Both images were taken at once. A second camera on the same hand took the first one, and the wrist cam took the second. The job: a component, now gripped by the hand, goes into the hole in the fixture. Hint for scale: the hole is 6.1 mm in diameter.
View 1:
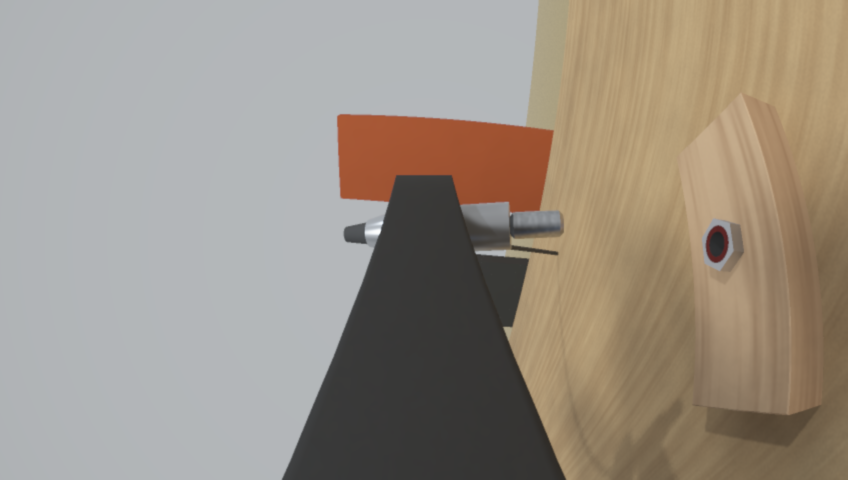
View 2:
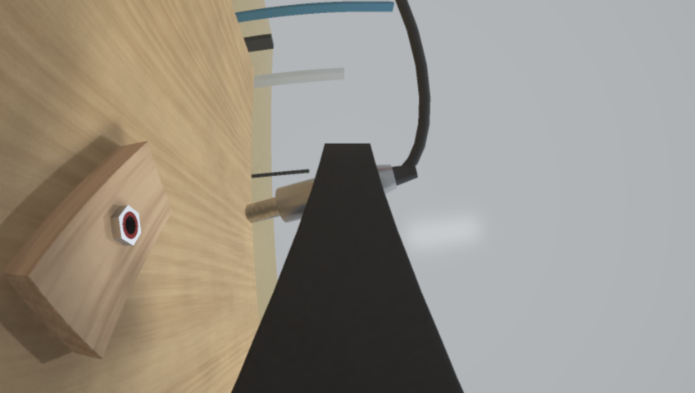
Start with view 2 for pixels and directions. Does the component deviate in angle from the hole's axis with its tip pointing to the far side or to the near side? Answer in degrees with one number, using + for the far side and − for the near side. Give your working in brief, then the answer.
If it were straight, the component would be seen about 75° from end-on
It's seen about 64° from end-on
Its back end leans 75 - 64 = 11° to the near side, so its tip points to the far side
=> 11
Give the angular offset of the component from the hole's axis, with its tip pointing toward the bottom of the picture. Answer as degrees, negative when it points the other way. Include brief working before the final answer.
Tip at (247, 214)
30 mm back along its center line: (350, 187)
If it were straight, that would be at (353, 205)
The difference has a component of 17.4 px toward the top of the picture
At about 3.7 px/mm, that's 17.4 / 3.7 = 4.7 mm
Its back end leans asin(4.7 / 30) = 9° that way, so its tip points toward the bottom of the picture
=> 9
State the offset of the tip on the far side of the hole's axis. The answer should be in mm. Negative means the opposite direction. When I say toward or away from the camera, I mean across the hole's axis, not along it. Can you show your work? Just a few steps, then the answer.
View 2: tip at (247, 214), hole at (130, 225)
View 1: tip at (563, 223), hole at (716, 244)
Let g be the gap along the axis, d the offset away from view 2's camera, and s the offset downward in view 2
s ≈ -0.6 mm
In view 2 it looks 33.1 mm out along the axis: 0.79 g + 0.61 d = 33.1
In view 1 it looks -0.6 mm across the axis (down is positive): -0.97 d + 0.24 s = -0.6
Solving: g = 41.5 mm, d = 0.5 mm
=> 0.5
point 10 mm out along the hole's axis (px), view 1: (686, 240)
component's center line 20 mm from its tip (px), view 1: (466, 228)
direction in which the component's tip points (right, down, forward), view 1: [0.96, -0.04, -0.27]
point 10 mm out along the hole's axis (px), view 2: (154, 223)
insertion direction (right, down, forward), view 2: [-0.99, 0.08, -0.07]
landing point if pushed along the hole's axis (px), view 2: (131, 223)
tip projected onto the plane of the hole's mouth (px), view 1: (715, 241)
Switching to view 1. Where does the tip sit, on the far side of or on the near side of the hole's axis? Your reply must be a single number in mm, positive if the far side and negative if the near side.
0.5
